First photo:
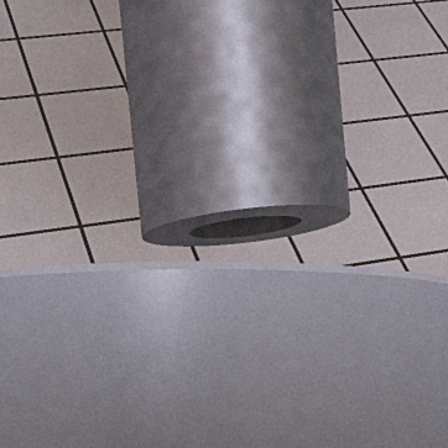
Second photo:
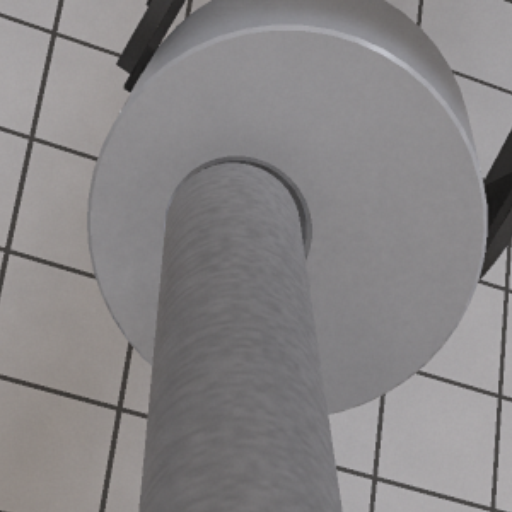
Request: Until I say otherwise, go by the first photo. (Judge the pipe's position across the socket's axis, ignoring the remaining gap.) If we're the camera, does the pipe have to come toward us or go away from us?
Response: away from us

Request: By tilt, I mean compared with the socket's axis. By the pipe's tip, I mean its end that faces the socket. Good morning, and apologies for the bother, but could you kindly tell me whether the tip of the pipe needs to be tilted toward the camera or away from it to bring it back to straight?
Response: Toward

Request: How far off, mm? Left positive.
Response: -1 mm

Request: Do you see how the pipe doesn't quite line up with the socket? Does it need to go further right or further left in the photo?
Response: It needs to go further left.

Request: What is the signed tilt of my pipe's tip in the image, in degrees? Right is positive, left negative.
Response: 4°
